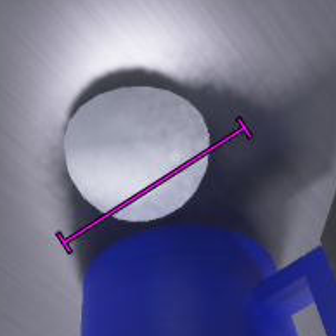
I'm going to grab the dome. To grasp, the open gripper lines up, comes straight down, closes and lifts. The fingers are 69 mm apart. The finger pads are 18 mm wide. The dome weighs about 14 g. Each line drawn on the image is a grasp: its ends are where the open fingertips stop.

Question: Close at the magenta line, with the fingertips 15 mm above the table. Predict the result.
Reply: It slips out of the fingers as they lift.
